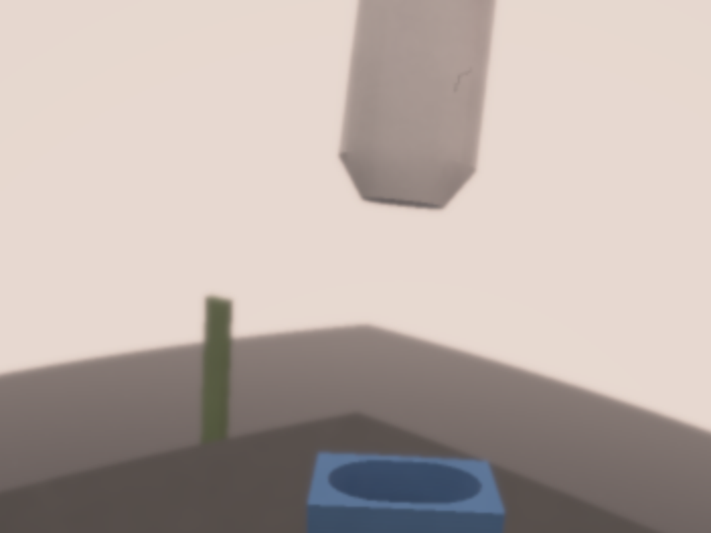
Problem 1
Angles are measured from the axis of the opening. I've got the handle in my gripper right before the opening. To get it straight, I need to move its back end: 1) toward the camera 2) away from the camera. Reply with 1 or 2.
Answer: 1
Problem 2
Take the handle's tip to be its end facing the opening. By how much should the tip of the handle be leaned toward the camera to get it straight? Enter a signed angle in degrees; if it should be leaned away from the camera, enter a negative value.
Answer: -9°
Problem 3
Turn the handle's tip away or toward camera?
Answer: away
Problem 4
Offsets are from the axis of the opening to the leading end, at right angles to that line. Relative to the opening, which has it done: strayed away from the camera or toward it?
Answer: away
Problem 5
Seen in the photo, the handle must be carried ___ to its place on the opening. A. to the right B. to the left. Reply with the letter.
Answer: A
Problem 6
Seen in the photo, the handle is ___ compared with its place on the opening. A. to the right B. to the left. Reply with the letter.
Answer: B
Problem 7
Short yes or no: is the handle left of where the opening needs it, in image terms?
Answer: Yes
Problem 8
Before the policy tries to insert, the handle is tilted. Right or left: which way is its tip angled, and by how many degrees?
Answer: Left, 3 degrees
